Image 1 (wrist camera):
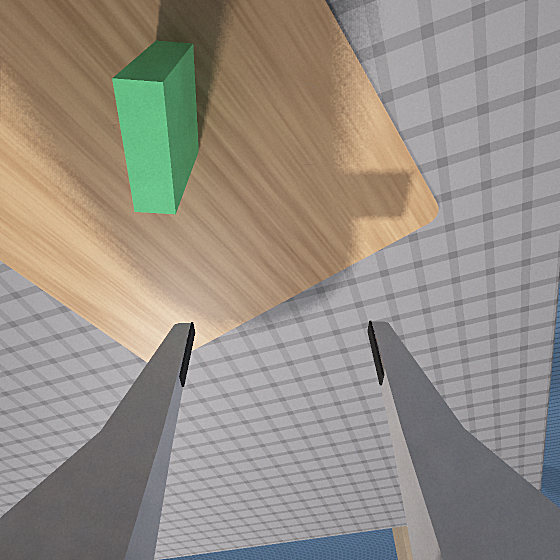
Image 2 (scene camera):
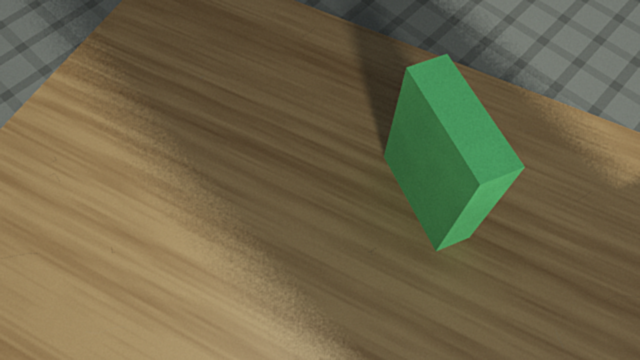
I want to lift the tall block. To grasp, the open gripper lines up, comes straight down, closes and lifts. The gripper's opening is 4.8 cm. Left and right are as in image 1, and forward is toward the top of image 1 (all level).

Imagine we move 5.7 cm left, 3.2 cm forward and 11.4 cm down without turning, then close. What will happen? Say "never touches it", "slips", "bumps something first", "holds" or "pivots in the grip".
holds

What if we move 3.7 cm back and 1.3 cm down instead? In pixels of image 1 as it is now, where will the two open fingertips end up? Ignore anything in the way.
[213, 374] and [348, 372]

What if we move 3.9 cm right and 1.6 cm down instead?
[331, 289] and [488, 288]

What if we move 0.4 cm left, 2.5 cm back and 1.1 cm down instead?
[196, 355] and [340, 354]

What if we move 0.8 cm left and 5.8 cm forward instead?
[113, 110] and [368, 108]

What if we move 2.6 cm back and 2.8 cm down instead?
[215, 320] and [346, 319]

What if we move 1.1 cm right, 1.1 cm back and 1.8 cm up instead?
[233, 407] and [417, 405]

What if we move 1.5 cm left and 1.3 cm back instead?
[148, 358] and [310, 357]
